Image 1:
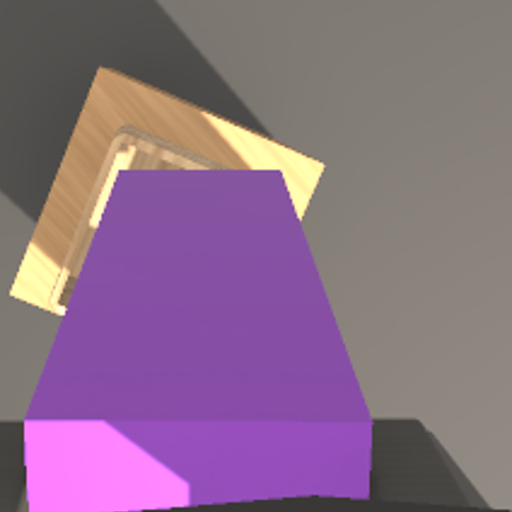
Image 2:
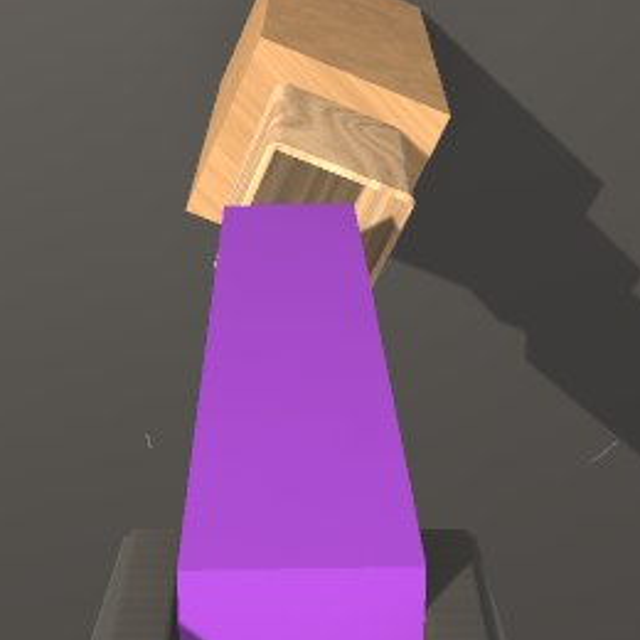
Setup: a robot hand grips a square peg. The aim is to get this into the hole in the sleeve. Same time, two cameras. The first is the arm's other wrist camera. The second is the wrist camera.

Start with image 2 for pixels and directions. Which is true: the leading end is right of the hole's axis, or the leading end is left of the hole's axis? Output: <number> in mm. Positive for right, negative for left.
-5
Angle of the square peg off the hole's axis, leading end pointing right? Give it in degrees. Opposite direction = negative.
-2.4
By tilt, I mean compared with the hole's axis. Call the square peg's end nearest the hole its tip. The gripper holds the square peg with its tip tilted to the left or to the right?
The tip is tilted to the left.
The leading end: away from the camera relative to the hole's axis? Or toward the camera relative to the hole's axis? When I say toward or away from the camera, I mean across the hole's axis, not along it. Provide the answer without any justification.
away
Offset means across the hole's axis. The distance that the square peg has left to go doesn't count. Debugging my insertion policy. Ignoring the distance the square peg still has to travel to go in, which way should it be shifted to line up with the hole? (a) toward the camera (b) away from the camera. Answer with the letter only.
a
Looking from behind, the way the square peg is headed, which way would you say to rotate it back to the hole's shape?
Clockwise.
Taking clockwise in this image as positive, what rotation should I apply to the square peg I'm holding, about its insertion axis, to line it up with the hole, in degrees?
+23.1°
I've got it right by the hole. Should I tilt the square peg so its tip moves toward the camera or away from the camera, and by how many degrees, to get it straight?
Tip toward the camera, 5.5°
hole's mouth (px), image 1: (169, 257)
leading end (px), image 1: (199, 249)
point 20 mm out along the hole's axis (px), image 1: (171, 274)
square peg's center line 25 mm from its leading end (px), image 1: (199, 284)
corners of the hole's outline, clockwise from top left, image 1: (122, 141), (283, 211), (214, 368), (56, 304)
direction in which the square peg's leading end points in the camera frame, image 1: [0.02, -0.32, 0.95]
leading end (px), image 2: (289, 264)
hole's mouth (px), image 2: (313, 235)
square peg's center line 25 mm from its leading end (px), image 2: (290, 312)
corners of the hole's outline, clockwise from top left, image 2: (275, 149), (408, 202), (349, 316), (221, 267)
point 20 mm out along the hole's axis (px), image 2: (312, 277)
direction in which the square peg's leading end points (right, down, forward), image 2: [-0.02, -0.27, 0.96]
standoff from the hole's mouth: 9 mm
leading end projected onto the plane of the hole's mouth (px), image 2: (290, 246)
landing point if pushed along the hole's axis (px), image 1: (197, 242)
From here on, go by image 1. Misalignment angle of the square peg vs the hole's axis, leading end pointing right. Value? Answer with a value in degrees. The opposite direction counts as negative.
2.6
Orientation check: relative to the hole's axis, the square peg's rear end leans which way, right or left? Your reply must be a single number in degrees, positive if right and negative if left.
-2.6
